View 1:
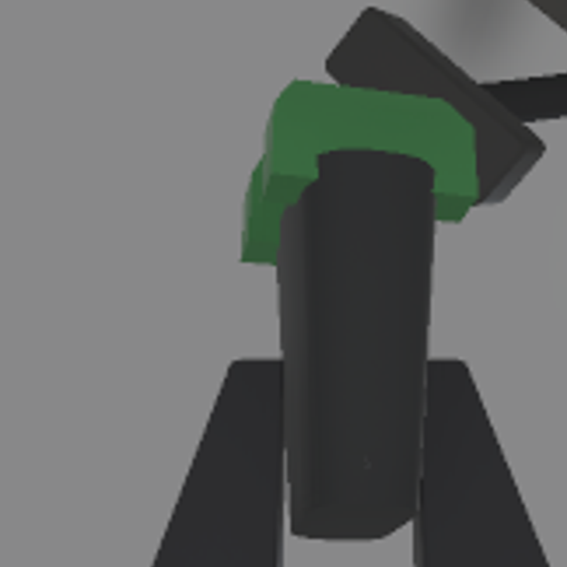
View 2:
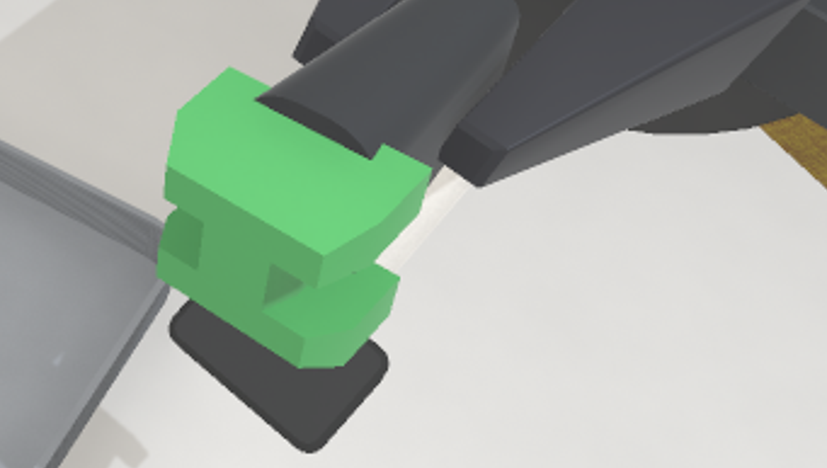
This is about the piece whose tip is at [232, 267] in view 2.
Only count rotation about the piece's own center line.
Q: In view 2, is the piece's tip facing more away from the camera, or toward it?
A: toward

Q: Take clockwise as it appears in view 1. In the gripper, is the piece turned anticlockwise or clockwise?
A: clockwise

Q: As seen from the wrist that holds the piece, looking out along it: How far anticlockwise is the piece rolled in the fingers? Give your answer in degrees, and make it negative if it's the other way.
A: -13
